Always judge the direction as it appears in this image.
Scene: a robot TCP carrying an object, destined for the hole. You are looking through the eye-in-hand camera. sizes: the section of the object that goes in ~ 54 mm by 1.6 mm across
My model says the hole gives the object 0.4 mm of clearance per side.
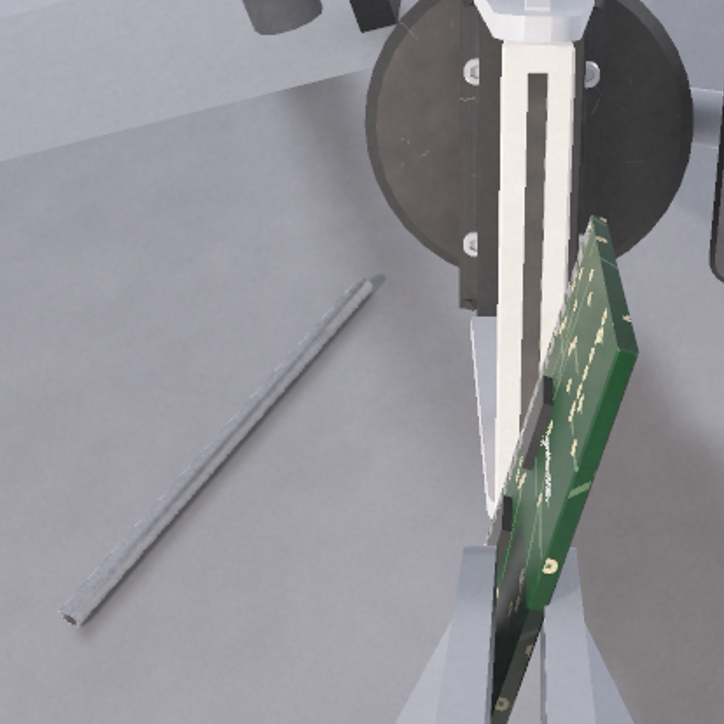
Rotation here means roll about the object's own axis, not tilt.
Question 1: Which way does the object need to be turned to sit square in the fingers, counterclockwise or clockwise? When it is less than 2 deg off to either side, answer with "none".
counterclockwise
